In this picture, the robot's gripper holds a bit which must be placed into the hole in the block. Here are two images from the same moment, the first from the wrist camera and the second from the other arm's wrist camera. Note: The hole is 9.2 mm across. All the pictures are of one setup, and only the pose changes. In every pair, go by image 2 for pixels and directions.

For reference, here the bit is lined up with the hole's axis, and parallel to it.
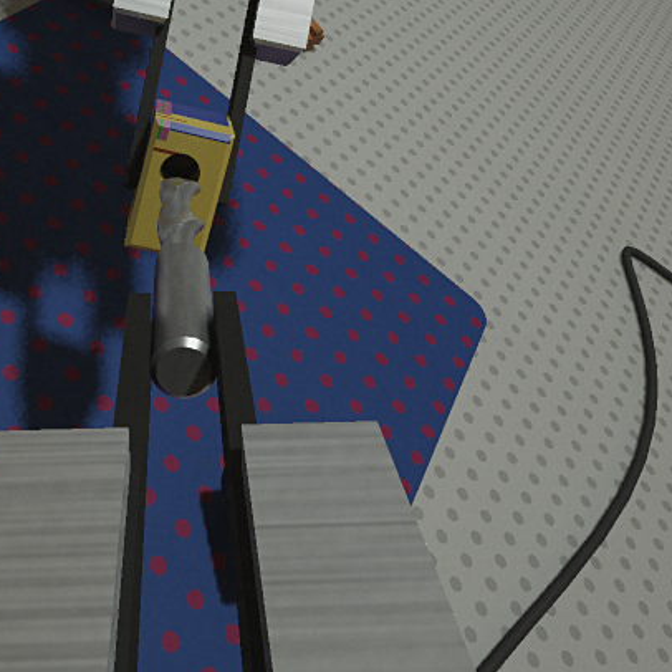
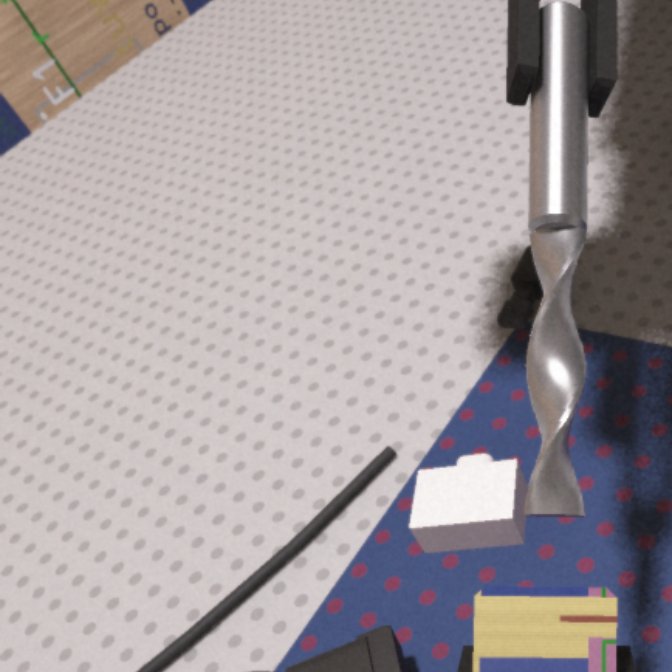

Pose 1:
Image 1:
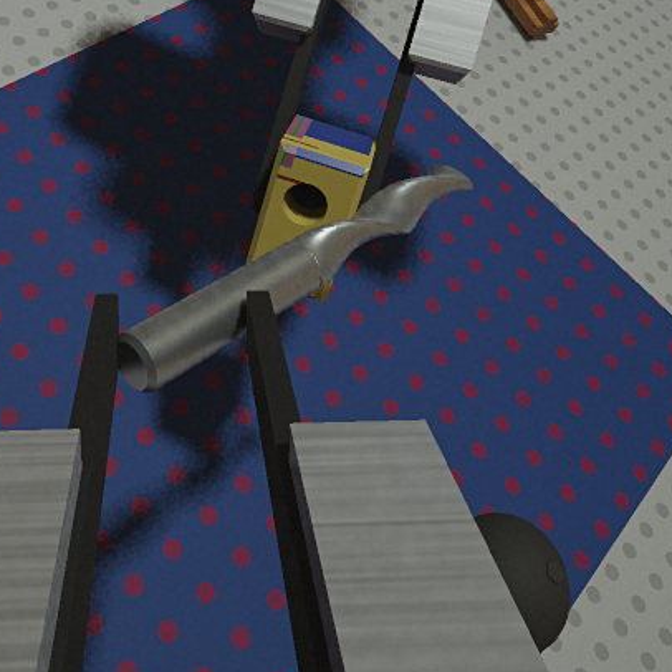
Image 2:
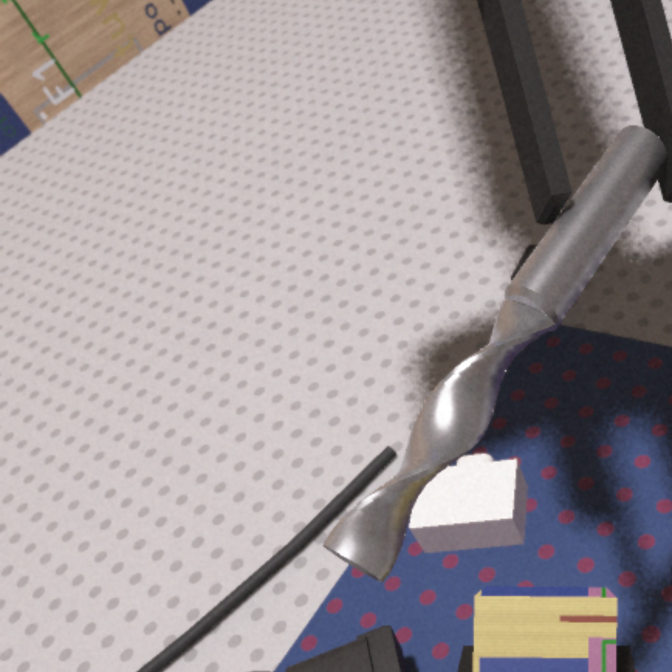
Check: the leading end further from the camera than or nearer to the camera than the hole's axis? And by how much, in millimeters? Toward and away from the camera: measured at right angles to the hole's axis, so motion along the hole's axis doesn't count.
12.3 mm nearer

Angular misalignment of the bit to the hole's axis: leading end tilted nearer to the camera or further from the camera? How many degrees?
10 degrees nearer

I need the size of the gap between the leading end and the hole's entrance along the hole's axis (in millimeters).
2.4
